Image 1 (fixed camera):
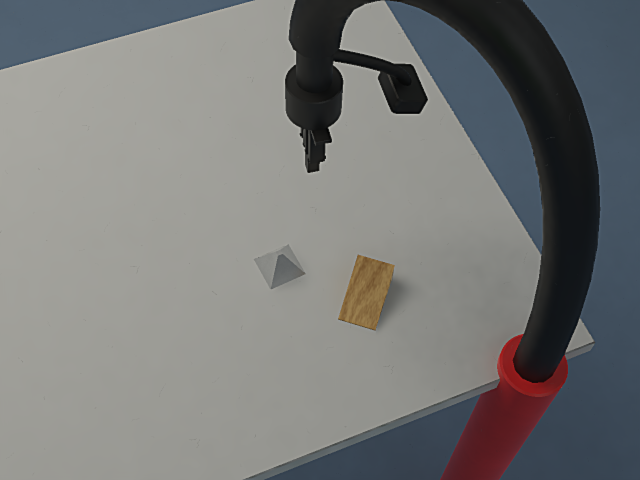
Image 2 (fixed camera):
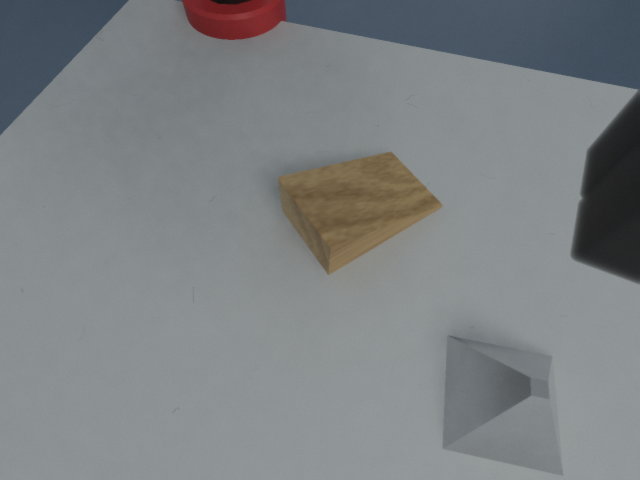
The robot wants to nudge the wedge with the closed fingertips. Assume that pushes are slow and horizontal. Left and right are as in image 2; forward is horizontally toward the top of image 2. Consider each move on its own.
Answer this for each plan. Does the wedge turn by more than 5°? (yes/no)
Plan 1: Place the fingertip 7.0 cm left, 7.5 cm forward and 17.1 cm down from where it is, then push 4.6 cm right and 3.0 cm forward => no
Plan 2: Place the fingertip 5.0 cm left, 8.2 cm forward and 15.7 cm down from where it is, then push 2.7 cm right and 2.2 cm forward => no
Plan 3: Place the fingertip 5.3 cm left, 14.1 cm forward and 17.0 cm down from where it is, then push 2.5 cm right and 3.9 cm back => yes
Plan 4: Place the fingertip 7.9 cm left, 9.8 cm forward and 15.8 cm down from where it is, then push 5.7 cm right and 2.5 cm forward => yes
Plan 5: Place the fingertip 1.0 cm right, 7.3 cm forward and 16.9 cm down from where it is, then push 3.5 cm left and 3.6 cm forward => yes
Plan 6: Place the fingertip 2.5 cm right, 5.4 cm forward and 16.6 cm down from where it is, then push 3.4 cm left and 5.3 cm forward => no
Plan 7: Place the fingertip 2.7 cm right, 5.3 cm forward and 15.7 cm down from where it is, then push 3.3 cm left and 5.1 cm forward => no
